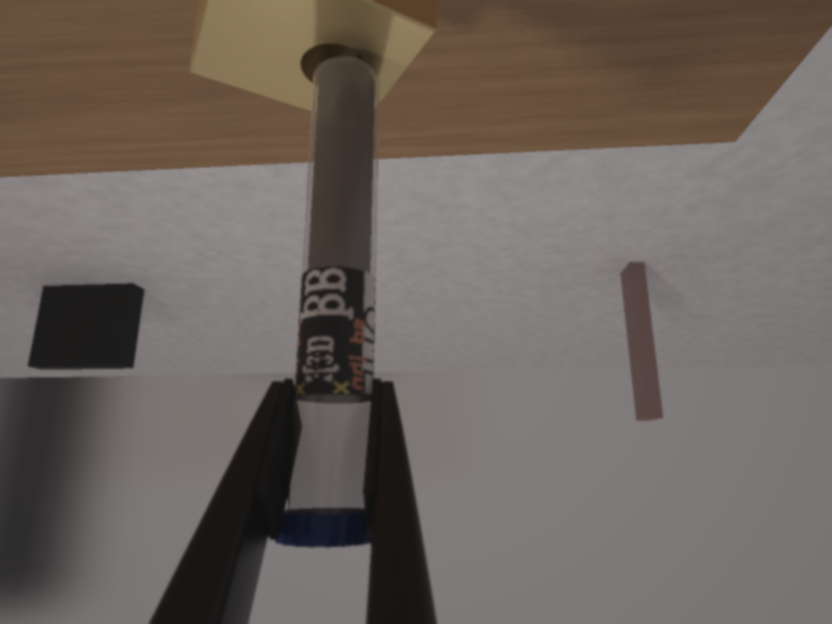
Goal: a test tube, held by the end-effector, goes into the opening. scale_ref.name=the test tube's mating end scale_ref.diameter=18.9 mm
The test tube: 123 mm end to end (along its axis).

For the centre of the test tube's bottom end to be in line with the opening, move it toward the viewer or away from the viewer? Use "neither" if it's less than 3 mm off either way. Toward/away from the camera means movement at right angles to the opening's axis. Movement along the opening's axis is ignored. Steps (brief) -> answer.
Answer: Tip at (347, 77), opening at (335, 68)
Gap along the axis ≈ 3.1 mm
Pushed straight in, it lands at (347, 68)
Its miss has a component of 1.4 px toward the viewer
Scale that way ≈ 2.4 px/mm
Offset = 1.4 / 2.4 = 0.6 mm
Final answer: neither
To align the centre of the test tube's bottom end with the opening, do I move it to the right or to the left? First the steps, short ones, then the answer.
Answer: Tip at (347, 77), opening at (335, 68)
Gap along the axis ≈ 3.1 mm
Pushed straight in, it lands at (347, 68)
Its miss has a component of 12.6 px to the right
Scale that way ≈ 3.52 px/mm
Offset = 12.6 / 3.52 = 3.6 mm
Final answer: left
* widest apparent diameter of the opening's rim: 69 px
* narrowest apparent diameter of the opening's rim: 47 px
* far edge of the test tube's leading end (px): (346, 96)
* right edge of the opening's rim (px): (368, 72)
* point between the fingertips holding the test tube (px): (336, 402)
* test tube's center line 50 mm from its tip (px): (340, 239)
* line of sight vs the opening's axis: 51°
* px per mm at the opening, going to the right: 3.5
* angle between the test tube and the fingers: 36°
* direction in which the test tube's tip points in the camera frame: [0.00, -0.96, 0.27]
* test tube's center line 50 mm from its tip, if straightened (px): (340, 239)
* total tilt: 0°
